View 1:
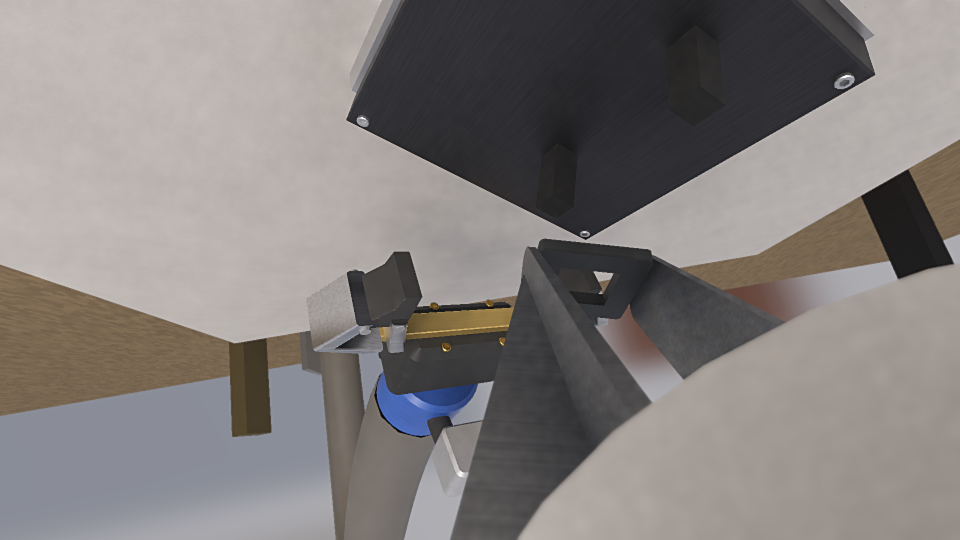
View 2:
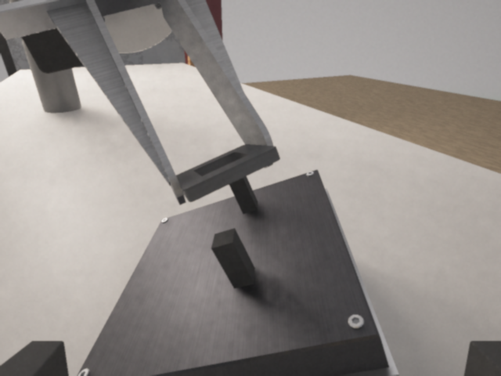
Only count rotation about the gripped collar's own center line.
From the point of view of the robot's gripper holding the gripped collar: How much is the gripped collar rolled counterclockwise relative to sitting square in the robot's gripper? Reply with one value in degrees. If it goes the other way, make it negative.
-1
